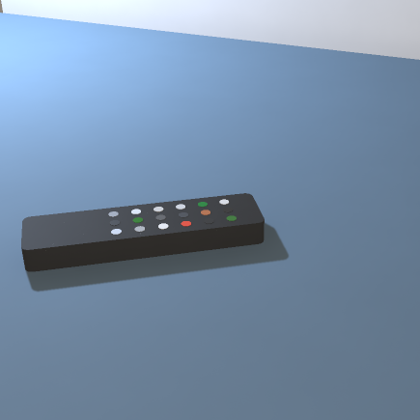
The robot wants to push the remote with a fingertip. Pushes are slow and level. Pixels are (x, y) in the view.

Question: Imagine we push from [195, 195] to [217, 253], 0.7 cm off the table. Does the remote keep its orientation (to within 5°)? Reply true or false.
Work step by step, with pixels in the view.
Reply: In the view, it goes mostly down.
The center of mass is at [144, 230].
The push's line passes right of the center of mass.
Pushing down, right of the center of mass, turns it clockwise.
Answer: false
